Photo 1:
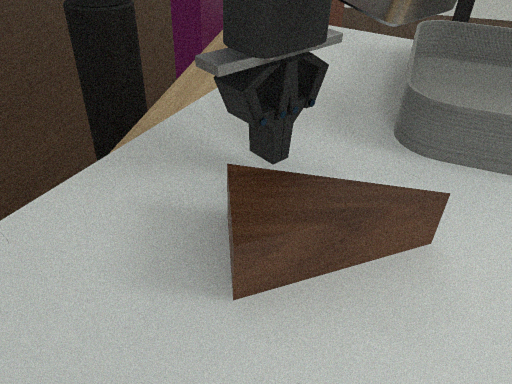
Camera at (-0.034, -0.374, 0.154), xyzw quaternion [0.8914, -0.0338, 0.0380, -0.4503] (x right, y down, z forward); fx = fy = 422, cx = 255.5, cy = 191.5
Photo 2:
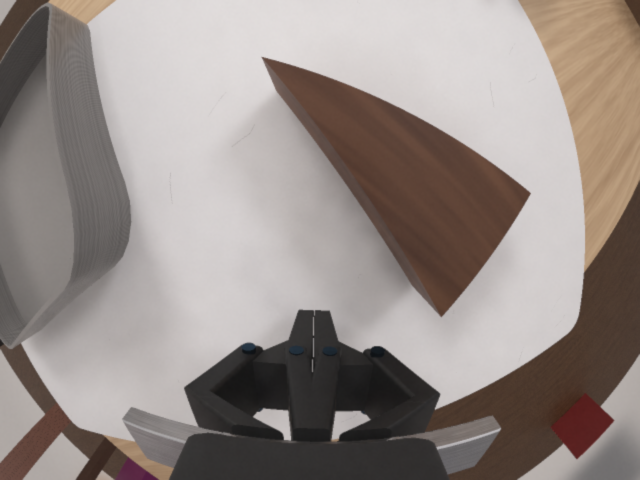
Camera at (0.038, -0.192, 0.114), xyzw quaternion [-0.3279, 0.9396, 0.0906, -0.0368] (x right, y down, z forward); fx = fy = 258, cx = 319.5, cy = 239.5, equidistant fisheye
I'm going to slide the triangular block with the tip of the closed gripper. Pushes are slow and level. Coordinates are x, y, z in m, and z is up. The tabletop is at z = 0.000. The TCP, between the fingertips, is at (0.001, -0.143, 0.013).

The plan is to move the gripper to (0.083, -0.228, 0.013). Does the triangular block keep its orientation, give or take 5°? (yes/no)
no

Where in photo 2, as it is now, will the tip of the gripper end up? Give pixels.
(286, 58)

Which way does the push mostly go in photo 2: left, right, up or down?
up
